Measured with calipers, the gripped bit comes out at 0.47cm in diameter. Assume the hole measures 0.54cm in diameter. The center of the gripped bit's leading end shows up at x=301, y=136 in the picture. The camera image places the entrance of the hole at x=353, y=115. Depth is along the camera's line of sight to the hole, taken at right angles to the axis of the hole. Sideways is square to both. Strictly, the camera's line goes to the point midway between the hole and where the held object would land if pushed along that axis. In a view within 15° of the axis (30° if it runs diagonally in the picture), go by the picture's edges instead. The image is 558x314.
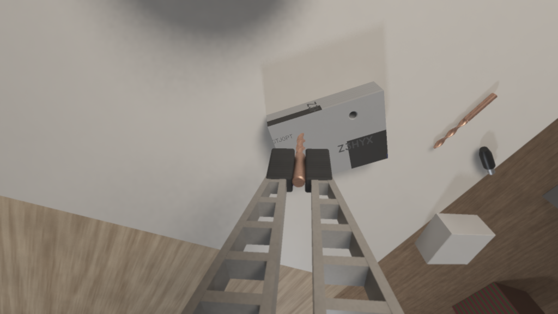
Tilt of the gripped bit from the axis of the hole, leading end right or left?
Right

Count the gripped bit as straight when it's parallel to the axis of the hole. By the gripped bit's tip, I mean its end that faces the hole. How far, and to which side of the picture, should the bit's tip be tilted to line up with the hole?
2° to the left

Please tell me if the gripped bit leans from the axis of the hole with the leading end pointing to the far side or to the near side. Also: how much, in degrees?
17° to the far side

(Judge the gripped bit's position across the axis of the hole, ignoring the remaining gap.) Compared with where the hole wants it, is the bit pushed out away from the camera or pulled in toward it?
Pulled in

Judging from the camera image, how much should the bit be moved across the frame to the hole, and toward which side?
33.2 mm toward the right

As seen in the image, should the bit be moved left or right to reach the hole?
Right
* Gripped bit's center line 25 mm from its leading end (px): x=300, y=152
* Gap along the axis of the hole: 29.5 mm
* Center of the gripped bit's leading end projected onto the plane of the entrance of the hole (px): x=294, y=112
